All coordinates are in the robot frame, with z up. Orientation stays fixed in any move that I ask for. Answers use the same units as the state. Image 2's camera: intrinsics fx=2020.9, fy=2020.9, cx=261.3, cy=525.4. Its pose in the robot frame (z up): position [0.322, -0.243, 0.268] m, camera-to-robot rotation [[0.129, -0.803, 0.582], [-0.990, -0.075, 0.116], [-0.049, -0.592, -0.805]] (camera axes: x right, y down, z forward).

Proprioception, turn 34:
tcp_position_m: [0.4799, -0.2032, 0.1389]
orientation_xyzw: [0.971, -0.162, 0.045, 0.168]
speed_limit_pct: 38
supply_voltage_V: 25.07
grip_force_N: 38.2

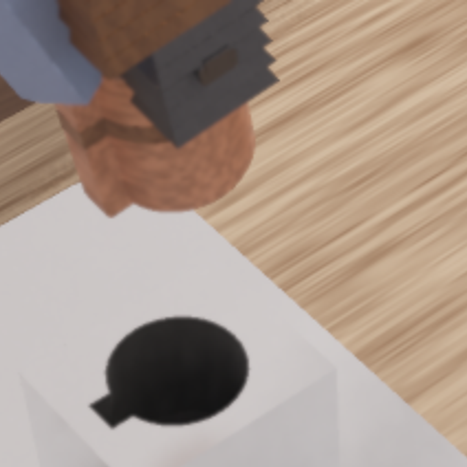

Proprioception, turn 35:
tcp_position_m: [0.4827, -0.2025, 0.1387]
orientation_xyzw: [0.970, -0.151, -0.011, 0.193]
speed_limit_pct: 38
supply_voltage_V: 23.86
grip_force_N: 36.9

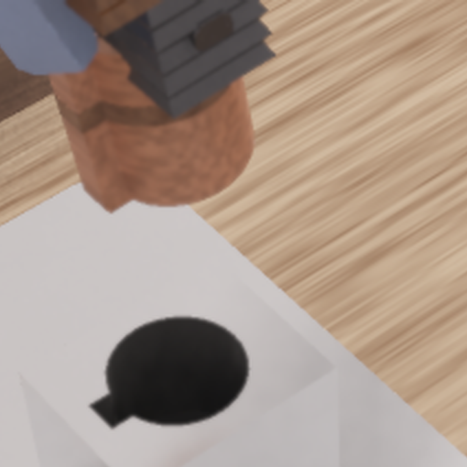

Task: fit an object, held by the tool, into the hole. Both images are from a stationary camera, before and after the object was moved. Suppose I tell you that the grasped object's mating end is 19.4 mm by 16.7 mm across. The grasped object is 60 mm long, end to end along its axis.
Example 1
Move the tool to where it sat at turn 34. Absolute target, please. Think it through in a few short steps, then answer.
Now at [0.4827, -0.2025, 0.1387]
Move by [-0.0028, -0.0007, 0.0002]
x: 0.4827 - 0.0028 = 0.4799
y: -0.2025 - 0.0007 = -0.2032
z: 0.1387 + 0.0002 = 0.1389
So: [0.4799, -0.2032, 0.1389]
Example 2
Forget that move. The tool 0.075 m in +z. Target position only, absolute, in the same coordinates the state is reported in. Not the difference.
[0.4827, -0.2025, 0.2137]
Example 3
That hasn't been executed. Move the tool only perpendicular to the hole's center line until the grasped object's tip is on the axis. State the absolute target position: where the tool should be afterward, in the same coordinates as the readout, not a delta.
[0.4777, -0.2005, 0.1387]
